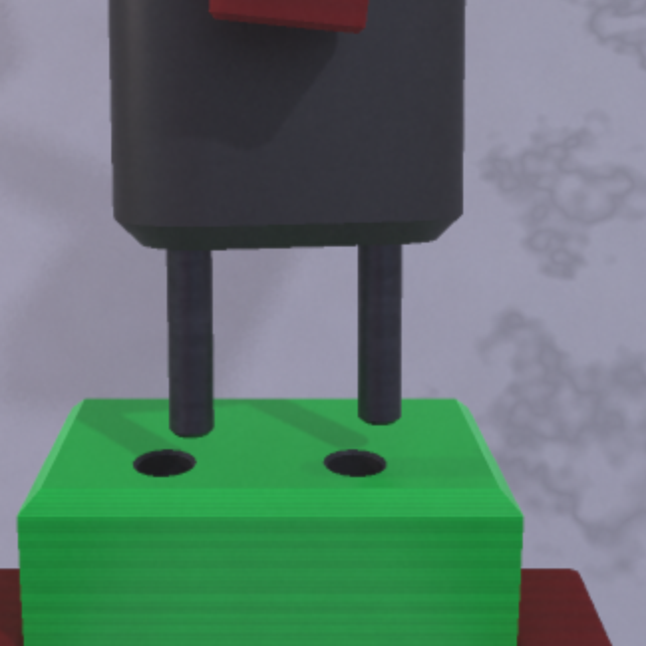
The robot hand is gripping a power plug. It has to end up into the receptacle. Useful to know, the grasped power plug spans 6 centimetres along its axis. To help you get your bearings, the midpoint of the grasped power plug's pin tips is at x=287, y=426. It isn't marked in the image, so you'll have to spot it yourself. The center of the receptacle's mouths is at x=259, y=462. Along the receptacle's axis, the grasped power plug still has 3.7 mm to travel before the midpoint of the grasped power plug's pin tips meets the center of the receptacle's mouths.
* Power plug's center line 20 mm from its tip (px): x=286, y=226
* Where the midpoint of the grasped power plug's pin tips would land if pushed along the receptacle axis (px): x=287, y=461
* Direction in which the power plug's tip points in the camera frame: [0.01, 0.99, 0.10]
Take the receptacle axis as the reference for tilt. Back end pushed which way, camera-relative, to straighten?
Toward the camera.
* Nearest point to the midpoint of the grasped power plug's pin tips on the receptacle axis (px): x=259, y=427
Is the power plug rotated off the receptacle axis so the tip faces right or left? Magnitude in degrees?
0°
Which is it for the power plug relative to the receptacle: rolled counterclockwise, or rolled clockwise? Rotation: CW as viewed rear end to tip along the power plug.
Counterclockwise
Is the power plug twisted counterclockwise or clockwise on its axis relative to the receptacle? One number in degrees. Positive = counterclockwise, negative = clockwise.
11
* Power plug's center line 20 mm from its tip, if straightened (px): x=288, y=229
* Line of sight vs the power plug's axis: 73°
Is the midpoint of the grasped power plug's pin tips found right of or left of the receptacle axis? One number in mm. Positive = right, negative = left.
2.7
